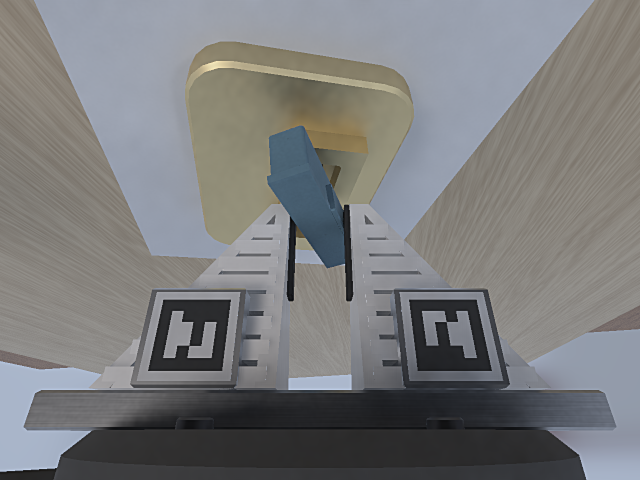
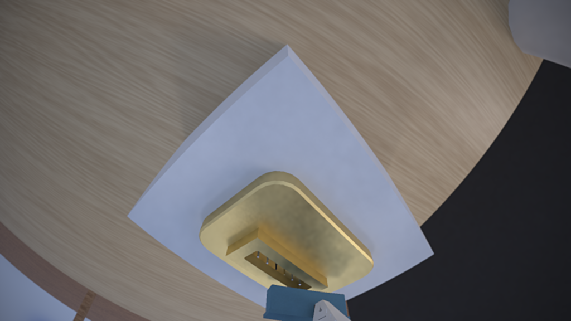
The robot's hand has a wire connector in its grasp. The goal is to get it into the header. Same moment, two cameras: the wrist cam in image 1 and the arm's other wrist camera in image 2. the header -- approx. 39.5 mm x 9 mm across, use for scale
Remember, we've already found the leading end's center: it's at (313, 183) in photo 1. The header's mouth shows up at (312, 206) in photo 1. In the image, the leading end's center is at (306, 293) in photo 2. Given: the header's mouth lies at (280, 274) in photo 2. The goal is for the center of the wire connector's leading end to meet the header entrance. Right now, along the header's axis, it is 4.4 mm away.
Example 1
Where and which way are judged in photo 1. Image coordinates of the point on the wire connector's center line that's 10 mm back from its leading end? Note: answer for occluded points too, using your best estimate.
(317, 213)
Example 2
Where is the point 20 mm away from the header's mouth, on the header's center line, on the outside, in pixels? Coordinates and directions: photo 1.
(314, 264)
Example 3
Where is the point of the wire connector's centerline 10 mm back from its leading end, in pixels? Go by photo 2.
(307, 311)
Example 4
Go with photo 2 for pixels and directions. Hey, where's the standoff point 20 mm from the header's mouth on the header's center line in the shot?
(279, 311)
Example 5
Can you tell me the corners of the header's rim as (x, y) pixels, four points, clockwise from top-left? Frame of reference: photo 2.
(243, 258), (257, 250), (312, 287), (298, 293)
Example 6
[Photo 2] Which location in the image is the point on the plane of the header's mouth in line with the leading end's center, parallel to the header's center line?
(306, 286)
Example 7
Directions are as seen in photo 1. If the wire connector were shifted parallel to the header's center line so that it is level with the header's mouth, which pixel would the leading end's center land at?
(313, 170)
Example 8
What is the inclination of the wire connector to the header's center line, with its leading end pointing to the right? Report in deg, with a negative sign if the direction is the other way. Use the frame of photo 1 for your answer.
-5
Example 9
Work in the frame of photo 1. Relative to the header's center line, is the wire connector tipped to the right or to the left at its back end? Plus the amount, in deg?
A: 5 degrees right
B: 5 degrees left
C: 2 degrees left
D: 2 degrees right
A
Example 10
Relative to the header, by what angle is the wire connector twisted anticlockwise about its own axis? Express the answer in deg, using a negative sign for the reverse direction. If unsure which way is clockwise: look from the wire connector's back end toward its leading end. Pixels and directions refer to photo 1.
29
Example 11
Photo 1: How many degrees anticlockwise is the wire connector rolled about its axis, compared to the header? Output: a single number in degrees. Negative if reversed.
29
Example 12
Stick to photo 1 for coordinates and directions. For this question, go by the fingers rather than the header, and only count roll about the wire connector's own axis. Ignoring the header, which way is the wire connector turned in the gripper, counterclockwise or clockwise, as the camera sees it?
It's turned counterclockwise in the gripper.
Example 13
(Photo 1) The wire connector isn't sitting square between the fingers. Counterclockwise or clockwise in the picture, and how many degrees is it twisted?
Counterclockwise, 18°
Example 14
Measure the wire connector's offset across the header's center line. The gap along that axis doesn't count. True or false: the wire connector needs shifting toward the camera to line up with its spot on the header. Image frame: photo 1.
False
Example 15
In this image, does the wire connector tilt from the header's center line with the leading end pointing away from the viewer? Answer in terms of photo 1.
Yes
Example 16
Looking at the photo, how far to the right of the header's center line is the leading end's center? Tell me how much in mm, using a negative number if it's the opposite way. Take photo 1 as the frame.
0
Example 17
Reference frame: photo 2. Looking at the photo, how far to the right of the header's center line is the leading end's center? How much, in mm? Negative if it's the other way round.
13
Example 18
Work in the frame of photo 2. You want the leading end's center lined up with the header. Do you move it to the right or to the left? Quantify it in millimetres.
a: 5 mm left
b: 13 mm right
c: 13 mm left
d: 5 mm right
c
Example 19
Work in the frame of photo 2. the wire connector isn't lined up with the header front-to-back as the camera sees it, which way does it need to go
forward, toward the camera
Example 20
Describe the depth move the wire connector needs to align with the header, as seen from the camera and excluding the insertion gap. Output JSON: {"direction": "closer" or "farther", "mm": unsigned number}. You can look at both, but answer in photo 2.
{"direction": "closer", "mm": 11}
